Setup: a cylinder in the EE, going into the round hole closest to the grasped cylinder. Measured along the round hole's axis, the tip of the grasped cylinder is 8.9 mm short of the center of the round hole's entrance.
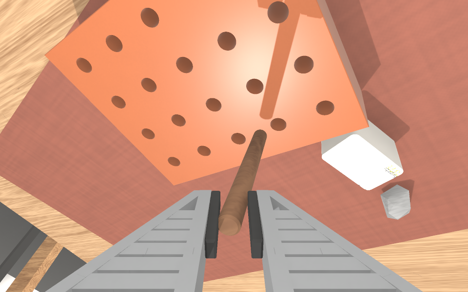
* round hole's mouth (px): x=278, y=124
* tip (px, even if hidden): x=260, y=135
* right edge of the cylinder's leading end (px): x=265, y=136
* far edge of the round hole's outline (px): x=277, y=130
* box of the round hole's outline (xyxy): [270, 118, 286, 130]
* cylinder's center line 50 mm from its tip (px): x=240, y=190
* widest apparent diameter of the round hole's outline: 16 px
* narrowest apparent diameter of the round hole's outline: 13 px
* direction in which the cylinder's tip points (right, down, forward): [0.20, -0.35, 0.91]
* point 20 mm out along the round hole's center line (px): x=273, y=153
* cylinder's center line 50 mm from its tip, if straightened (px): x=239, y=233
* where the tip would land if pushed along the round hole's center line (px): x=262, y=123
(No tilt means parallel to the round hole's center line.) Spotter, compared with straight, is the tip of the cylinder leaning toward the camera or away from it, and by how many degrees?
Away from the camera, 20.5°
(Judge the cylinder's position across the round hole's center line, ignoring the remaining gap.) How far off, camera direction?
0.9 mm too far from the camera.
